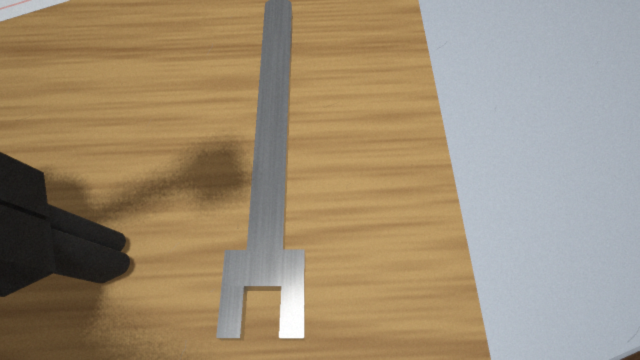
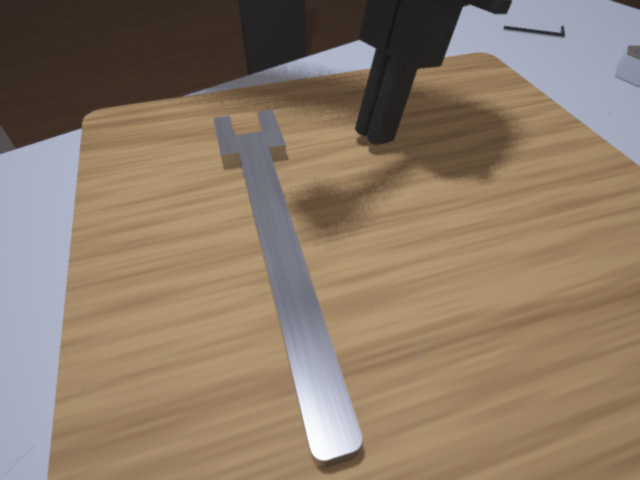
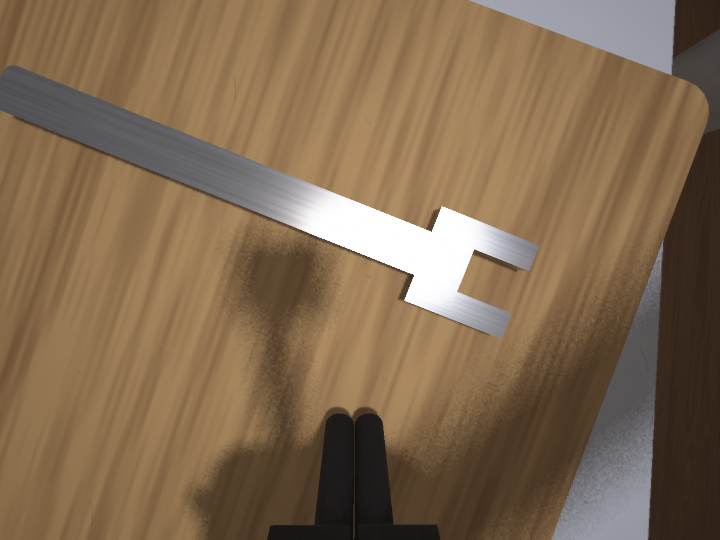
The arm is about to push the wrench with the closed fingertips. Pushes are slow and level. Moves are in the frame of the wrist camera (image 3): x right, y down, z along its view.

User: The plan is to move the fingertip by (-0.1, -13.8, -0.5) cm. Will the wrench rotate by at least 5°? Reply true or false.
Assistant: true
